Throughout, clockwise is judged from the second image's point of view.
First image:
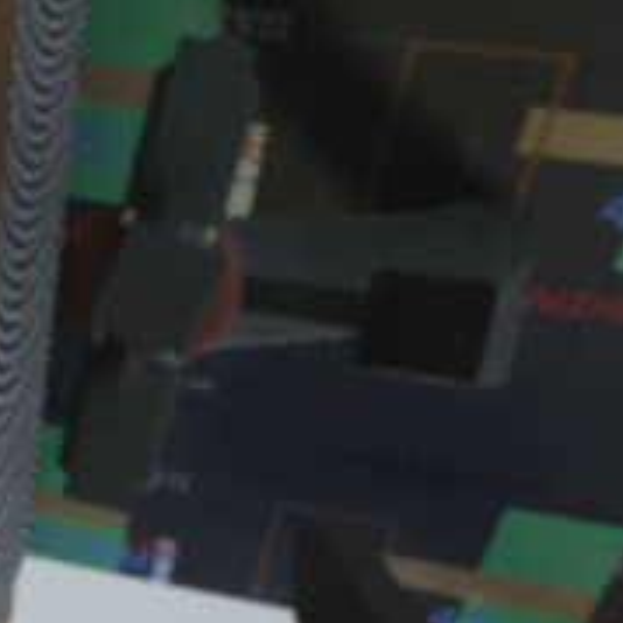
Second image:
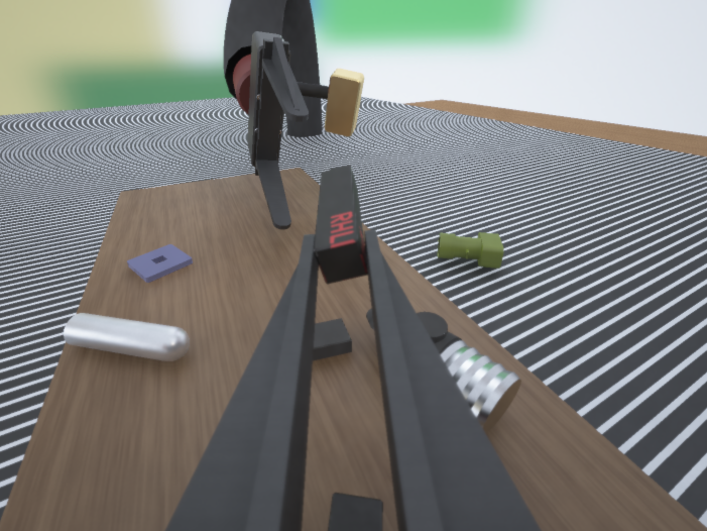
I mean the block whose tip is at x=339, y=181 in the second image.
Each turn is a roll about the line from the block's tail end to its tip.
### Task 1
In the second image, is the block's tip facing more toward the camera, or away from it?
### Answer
Away

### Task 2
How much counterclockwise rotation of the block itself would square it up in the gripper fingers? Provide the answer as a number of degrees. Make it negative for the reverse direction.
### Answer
-11.6
